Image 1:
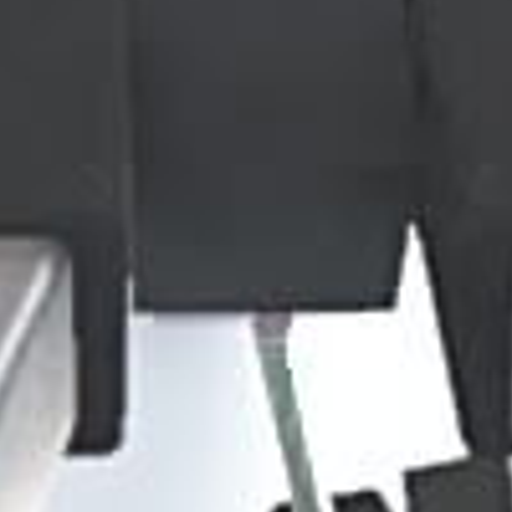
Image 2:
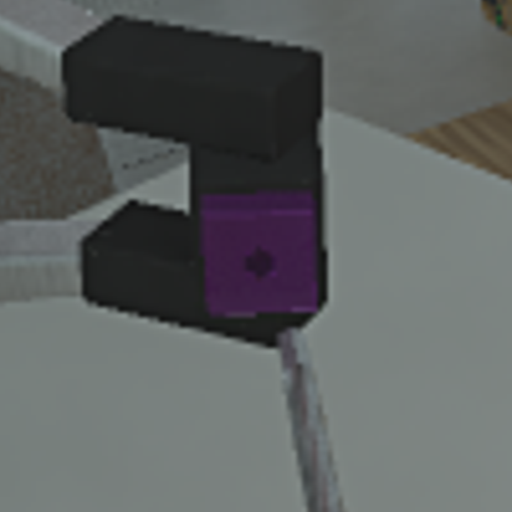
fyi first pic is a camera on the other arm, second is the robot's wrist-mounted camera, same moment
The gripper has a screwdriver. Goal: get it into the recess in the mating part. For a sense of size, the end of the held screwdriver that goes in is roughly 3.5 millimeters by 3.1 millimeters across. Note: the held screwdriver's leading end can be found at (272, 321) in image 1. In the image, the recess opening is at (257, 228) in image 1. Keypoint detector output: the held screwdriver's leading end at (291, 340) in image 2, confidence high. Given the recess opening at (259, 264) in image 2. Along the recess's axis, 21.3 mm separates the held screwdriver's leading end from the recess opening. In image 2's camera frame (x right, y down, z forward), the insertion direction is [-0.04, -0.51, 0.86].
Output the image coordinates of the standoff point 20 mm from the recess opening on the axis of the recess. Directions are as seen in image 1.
(248, 356)
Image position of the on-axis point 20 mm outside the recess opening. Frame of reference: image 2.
(263, 351)
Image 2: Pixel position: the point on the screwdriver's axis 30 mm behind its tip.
(316, 465)
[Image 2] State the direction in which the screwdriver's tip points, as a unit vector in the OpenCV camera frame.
[-0.09, -0.39, 0.92]
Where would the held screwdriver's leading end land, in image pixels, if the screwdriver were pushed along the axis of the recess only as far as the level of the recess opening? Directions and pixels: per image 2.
(285, 249)
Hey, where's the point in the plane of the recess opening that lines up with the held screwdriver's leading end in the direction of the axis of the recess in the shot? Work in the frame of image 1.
(284, 184)
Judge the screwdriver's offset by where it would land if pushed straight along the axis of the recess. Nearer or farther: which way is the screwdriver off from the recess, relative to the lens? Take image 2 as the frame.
Nearer
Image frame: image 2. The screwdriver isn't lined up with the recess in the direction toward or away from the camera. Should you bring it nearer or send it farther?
Farther
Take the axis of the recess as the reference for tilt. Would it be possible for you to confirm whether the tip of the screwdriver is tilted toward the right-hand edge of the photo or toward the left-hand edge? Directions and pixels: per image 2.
It is tilted toward the left-hand edge.
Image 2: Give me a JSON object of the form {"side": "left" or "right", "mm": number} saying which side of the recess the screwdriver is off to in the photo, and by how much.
{"side": "right", "mm": 3.2}
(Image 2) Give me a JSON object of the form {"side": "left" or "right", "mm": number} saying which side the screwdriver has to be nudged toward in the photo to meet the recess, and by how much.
{"side": "left", "mm": 3.2}
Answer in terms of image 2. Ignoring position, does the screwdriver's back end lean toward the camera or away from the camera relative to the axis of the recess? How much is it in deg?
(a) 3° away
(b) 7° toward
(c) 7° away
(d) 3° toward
b
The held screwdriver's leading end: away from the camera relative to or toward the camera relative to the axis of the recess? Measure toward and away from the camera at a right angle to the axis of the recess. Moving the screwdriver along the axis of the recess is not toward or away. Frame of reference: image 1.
Away
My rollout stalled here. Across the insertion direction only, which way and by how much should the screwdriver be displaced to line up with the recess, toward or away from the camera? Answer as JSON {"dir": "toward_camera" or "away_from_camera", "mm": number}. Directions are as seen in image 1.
{"dir": "toward_camera", "mm": 3.4}
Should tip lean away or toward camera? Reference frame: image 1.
away
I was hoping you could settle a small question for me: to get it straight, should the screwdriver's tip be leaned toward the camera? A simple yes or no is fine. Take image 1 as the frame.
No
